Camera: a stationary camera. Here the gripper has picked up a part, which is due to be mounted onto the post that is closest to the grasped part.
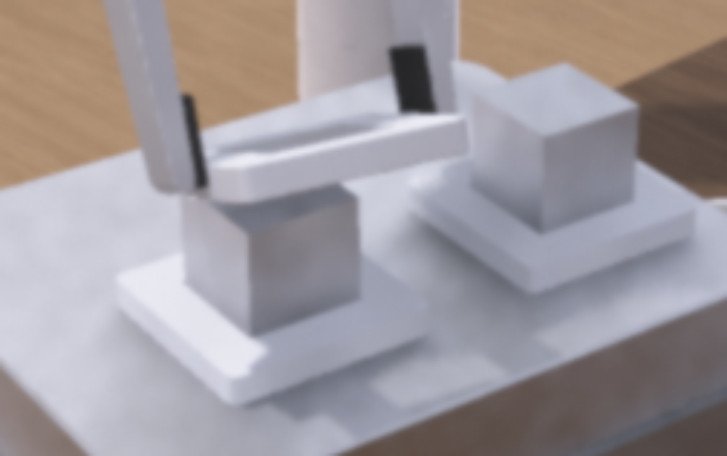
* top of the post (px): (269, 189)
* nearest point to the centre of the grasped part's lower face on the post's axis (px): (268, 138)
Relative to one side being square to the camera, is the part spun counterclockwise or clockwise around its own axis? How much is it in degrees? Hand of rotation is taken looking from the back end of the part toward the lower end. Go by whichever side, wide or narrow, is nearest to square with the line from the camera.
22° counterclockwise
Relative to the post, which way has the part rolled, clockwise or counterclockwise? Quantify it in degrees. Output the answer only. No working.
7° clockwise
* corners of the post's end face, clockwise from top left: (179, 181), (290, 147), (359, 197), (247, 234)
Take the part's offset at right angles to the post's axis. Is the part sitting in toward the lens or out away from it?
in
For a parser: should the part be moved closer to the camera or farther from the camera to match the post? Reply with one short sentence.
It should be moved farther from the camera.
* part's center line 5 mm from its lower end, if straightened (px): (312, 146)
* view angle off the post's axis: 61°
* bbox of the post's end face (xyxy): [179, 147, 359, 234]
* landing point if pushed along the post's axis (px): (313, 224)
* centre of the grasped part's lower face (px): (312, 172)
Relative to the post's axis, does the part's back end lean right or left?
left
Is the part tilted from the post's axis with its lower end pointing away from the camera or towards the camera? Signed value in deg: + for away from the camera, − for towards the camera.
-22
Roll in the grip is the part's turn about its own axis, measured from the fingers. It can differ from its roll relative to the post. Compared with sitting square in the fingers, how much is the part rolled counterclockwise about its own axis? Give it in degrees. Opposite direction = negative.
-6
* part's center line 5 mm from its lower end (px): (307, 143)
